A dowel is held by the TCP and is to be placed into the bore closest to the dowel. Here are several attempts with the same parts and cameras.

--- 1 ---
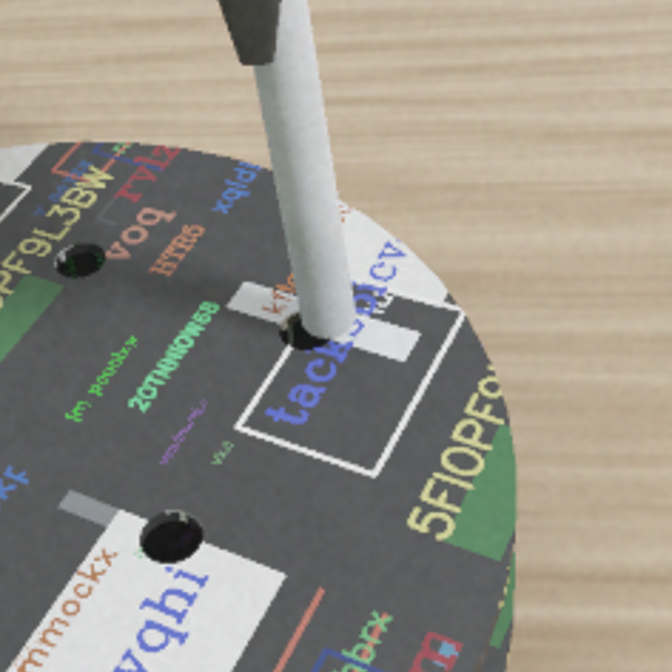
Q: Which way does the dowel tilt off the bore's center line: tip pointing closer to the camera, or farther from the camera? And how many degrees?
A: 5° farther
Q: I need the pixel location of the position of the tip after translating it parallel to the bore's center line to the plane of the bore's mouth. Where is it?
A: (329, 327)
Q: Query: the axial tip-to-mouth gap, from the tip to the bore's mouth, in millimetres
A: 2.3

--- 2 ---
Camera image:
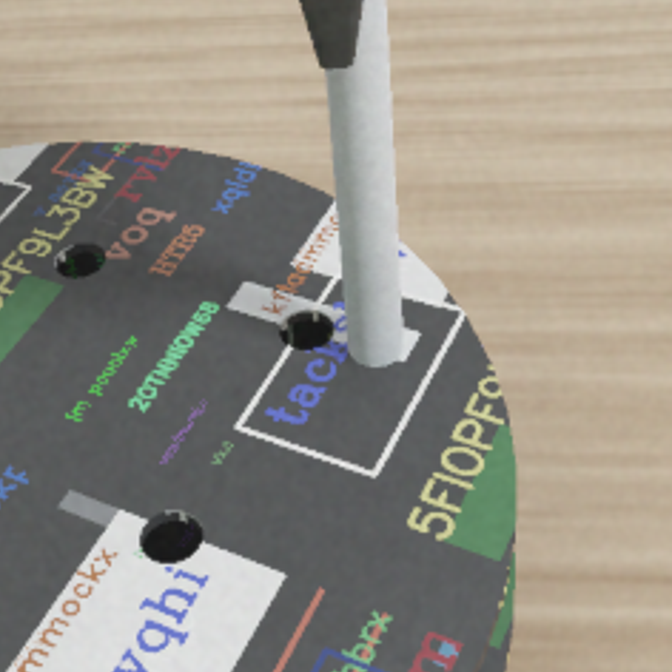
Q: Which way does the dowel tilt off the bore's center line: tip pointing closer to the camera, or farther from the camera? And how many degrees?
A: 1° farther
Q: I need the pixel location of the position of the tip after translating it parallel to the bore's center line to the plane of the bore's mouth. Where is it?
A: (375, 347)
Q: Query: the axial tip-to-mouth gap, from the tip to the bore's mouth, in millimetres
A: 0.2

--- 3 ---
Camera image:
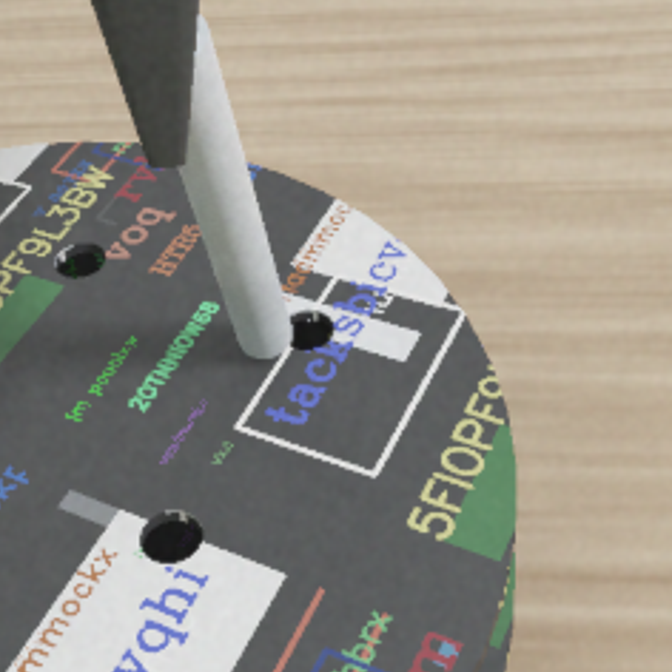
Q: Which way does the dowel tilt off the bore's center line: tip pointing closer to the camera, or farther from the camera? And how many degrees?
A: 17° farther
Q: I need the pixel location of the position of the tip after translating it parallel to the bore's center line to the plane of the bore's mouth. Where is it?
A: (266, 348)
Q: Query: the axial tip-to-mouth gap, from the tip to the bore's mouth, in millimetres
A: 3.3

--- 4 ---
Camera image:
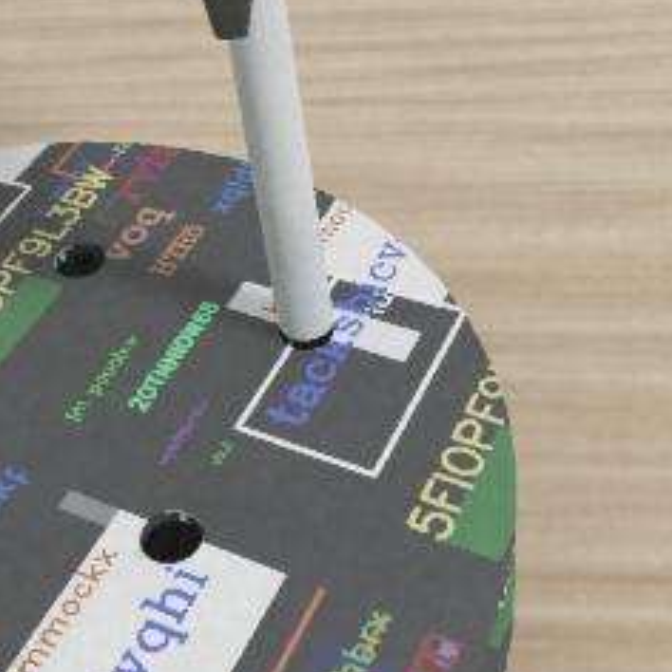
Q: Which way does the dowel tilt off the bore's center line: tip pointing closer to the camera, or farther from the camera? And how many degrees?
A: 1° closer
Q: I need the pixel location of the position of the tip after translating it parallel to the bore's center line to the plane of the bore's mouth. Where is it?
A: (307, 330)
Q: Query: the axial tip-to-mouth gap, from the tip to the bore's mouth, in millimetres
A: 2.2
